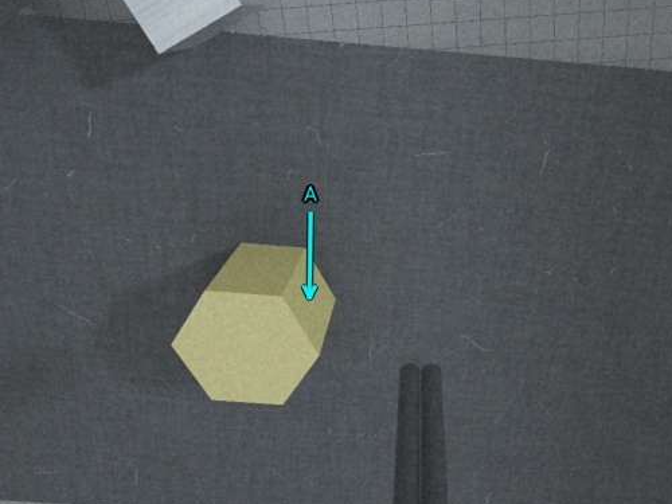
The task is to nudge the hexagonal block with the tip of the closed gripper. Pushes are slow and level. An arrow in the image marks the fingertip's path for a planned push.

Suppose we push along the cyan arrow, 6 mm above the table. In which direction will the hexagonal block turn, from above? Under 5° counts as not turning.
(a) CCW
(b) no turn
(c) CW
c
